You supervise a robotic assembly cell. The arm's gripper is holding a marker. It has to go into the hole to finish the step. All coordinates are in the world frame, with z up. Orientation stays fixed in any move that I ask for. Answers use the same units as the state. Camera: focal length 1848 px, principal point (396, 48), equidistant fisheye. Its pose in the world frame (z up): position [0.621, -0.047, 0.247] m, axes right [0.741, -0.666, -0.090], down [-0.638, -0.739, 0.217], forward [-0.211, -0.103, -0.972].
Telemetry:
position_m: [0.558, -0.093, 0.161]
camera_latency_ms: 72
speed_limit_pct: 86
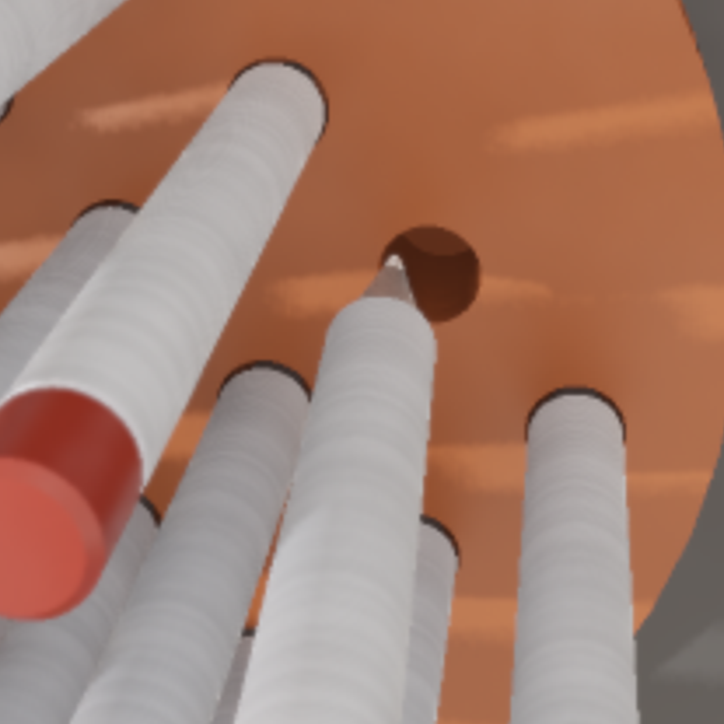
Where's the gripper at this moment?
[0.558, -0.093, 0.161]

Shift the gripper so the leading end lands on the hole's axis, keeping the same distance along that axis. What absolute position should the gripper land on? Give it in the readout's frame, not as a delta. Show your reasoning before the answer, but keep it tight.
Now at [0.558, -0.093, 0.161]
Move by [0.002, -0.004, 0.000]
x: 0.558 + 0.002 = 0.560
y: -0.093 - 0.004 = -0.097
z: 0.161 + 0.000 = 0.161
Final answer: [0.560, -0.097, 0.161]
